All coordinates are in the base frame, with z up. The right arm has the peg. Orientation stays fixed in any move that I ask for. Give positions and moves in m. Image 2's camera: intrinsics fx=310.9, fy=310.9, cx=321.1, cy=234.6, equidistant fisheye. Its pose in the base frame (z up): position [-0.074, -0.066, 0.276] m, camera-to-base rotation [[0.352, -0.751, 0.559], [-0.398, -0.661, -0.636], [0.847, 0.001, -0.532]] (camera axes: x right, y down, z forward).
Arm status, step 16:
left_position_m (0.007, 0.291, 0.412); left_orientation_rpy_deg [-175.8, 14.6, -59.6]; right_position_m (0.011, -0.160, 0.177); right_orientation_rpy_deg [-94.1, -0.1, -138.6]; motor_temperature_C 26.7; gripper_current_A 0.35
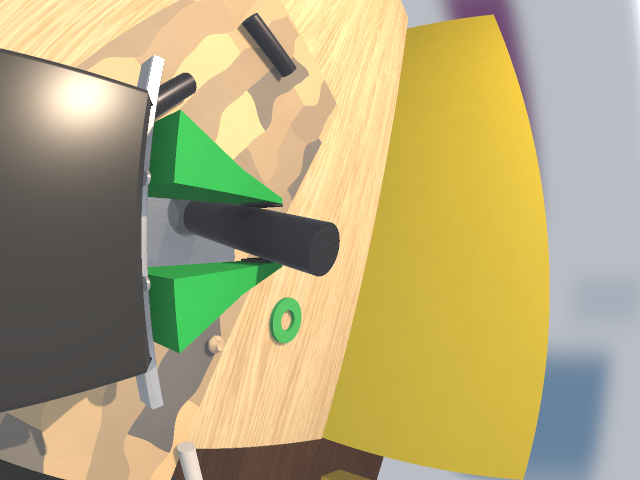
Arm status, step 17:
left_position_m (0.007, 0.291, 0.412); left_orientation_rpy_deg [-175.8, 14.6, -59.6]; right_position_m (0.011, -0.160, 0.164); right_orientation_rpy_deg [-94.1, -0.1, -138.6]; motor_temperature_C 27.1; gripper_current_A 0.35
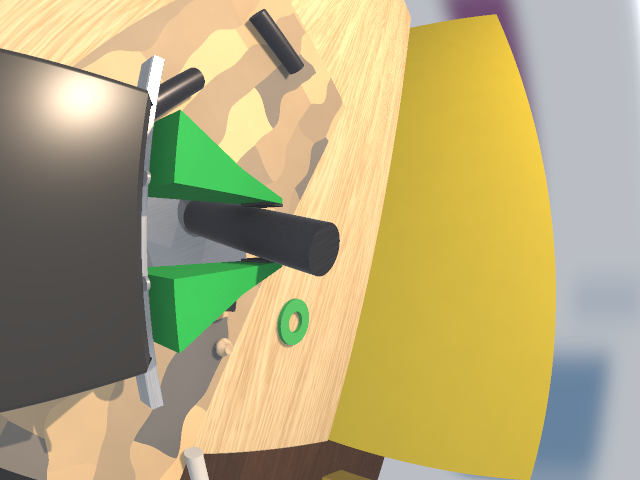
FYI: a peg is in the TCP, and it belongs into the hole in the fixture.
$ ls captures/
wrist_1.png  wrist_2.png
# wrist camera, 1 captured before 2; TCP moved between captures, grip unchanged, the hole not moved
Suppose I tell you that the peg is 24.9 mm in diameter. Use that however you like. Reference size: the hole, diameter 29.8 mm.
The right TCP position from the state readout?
(0.011, -0.160, 0.164)

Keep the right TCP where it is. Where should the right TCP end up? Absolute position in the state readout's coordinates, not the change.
(0.011, -0.160, 0.164)

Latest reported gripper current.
0.35 A
